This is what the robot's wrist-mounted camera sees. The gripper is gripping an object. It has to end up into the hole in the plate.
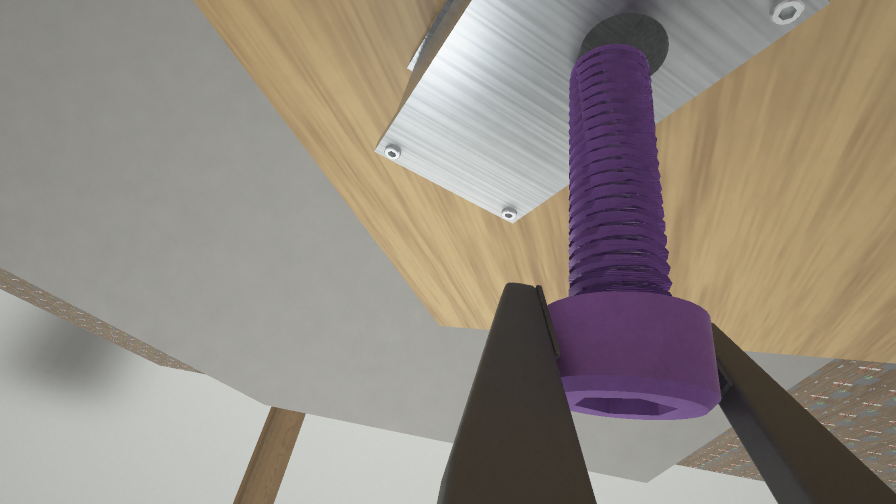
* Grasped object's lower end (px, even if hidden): (608, 73)
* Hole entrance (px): (622, 52)
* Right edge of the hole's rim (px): (668, 48)
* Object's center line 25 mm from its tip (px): (611, 149)
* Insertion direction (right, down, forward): [0.21, -0.84, 0.50]
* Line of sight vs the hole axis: 35°
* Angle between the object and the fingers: 32°
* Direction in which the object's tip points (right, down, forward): [0.13, -0.89, 0.44]
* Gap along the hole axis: 1 mm
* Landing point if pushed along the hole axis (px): (608, 70)
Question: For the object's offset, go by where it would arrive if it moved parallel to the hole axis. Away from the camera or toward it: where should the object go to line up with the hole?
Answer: Toward it
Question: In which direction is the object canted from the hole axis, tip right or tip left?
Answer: Left
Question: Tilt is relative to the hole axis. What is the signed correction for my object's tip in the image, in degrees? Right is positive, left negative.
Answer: 4°
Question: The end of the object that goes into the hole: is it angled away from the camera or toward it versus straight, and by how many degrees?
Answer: Toward the camera, 5°
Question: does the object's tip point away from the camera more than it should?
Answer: no
